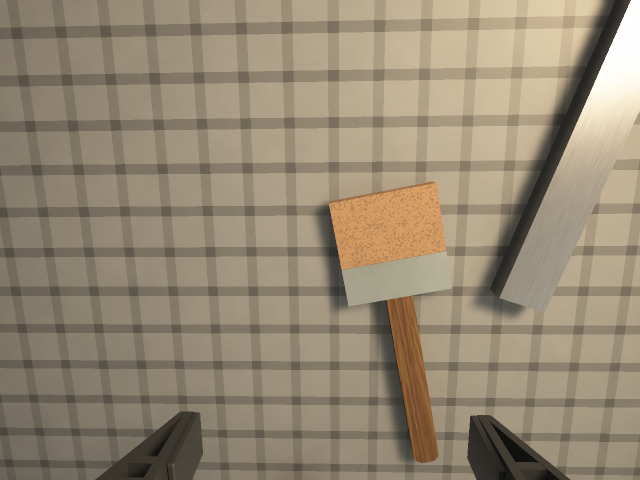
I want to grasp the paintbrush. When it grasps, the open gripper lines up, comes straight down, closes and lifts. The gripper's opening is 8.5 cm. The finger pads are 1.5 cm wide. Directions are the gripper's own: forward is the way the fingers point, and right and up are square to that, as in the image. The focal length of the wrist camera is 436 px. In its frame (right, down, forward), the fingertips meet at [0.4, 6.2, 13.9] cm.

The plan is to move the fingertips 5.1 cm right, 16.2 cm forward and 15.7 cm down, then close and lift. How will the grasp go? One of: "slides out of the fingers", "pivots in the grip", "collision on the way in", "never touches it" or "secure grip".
never touches it

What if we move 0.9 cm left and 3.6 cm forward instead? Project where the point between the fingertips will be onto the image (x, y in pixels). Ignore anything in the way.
[312, 375]

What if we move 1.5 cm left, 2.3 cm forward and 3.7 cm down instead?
[294, 479]

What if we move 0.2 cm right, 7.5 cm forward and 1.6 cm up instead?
[338, 302]
